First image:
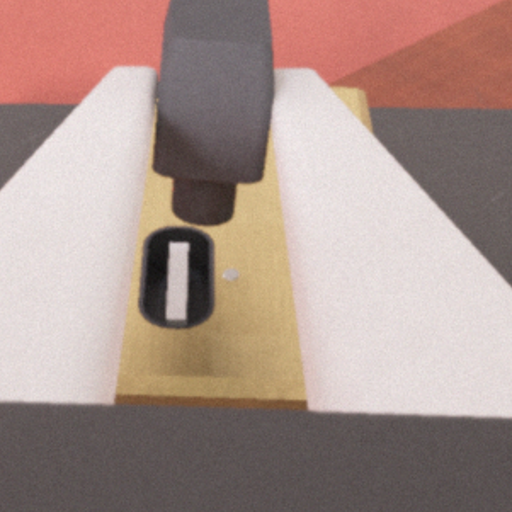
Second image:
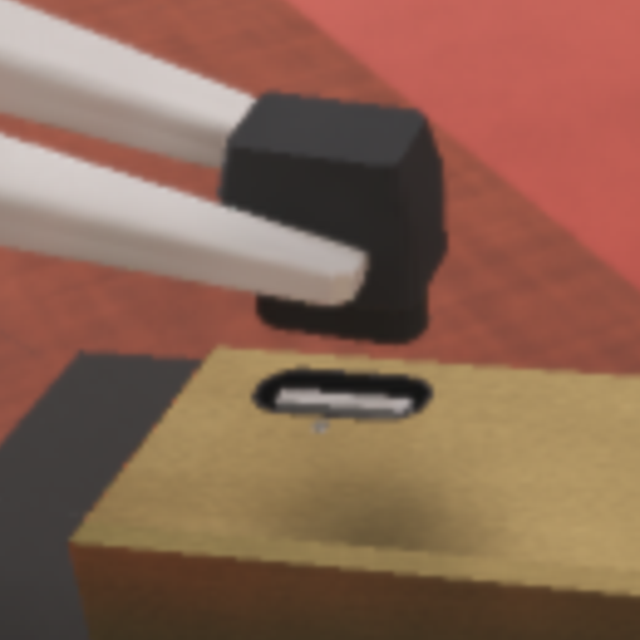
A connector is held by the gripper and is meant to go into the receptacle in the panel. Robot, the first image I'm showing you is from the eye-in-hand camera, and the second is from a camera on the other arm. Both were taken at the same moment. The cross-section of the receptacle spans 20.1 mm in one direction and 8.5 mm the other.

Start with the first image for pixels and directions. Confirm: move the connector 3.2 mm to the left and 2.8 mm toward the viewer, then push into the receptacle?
Not yet. Swing the connector's top 5° to the left and 5° toward the viewer, pivoting on its bottom. Then make that move, and push it straight in.
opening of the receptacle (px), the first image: x=177, y=274
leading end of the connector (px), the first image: x=202, y=187
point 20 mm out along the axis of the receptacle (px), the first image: x=177, y=147
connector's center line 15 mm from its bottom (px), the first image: x=213, y=81
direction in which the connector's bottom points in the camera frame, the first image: [-0.05, 0.88, 0.47]
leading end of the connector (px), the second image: x=343, y=318
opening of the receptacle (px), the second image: x=342, y=394
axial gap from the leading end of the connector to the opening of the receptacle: 12.2 mm
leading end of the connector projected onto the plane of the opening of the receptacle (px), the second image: x=356, y=410
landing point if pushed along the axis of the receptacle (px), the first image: x=201, y=261
